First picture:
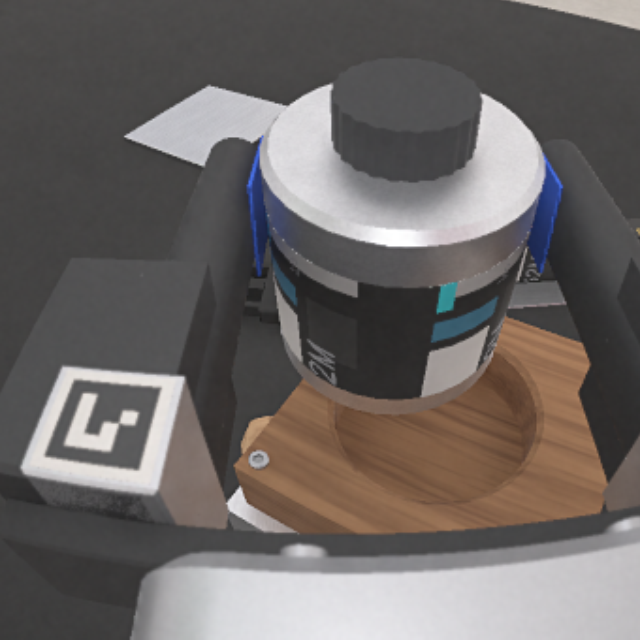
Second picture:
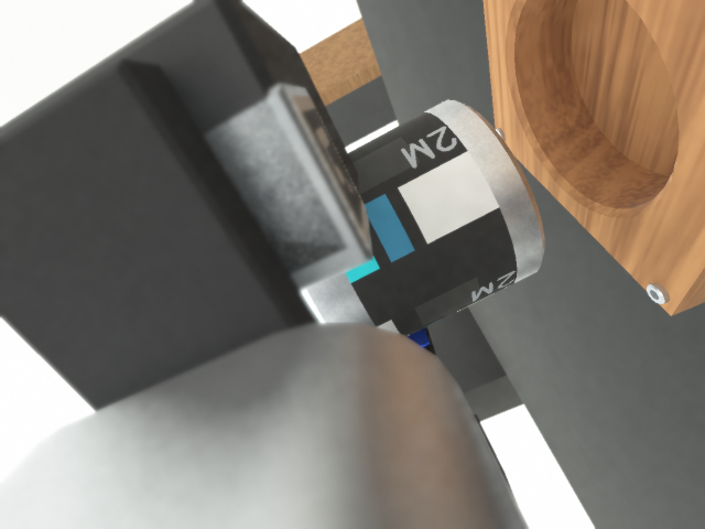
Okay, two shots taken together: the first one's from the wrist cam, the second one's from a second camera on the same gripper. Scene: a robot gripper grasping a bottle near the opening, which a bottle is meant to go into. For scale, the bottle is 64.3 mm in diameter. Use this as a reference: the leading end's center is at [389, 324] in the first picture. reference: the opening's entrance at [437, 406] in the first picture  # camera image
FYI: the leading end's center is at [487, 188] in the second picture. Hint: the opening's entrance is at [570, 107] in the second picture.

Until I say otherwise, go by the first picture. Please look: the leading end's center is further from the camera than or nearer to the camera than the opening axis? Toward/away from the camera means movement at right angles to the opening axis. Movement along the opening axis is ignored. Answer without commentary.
further
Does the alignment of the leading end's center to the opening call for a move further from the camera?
no
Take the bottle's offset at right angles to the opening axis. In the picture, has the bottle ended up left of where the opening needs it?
Yes
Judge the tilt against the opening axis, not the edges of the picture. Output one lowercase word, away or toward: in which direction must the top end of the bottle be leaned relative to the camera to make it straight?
away
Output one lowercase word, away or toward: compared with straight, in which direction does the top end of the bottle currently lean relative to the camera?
toward
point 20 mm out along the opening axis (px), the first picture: [445, 369]
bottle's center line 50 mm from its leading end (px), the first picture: [399, 195]
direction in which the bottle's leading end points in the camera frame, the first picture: [0.00, 0.78, 0.63]
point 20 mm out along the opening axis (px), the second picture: [504, 141]
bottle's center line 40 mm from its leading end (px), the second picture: [382, 242]
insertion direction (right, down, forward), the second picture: [0.89, -0.44, -0.13]
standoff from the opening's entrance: 25.1 mm
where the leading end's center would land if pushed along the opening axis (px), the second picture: [557, 153]
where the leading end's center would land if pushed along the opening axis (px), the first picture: [385, 373]
